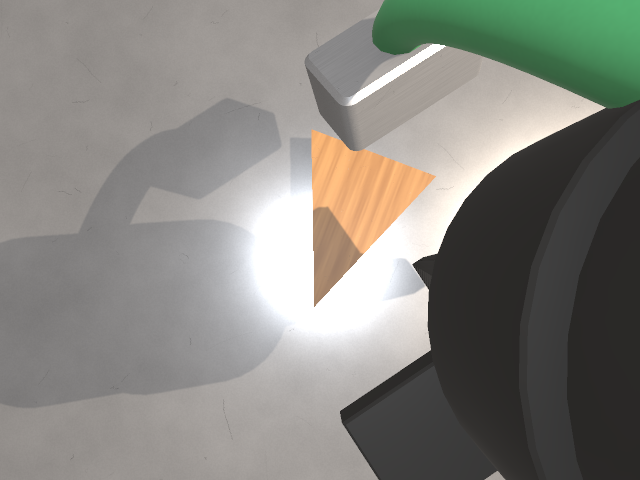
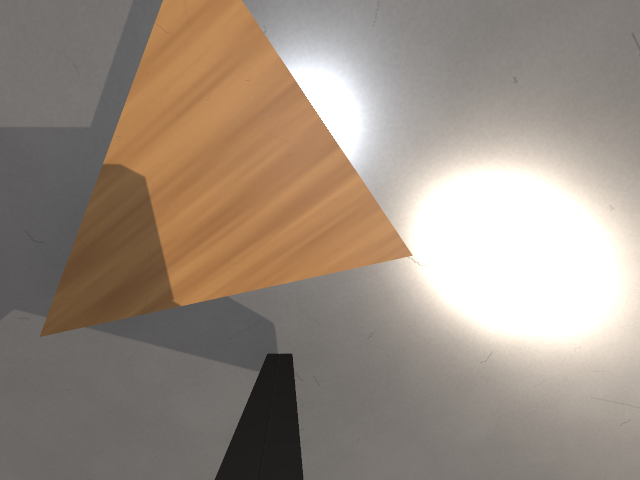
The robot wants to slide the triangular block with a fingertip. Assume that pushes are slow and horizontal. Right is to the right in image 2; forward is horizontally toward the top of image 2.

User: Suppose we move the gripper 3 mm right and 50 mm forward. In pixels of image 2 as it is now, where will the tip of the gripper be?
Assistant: [284, 191]

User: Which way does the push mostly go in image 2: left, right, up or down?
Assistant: up

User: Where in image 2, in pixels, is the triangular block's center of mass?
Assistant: [220, 197]

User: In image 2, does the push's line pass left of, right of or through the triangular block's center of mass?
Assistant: Right of it

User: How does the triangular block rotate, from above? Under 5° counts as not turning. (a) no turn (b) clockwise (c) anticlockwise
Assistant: c

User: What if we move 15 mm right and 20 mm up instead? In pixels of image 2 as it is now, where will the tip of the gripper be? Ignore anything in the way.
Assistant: [343, 445]

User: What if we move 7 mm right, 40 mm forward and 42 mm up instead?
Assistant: [283, 379]

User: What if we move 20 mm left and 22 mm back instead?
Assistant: [218, 430]

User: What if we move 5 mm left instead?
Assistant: [265, 373]
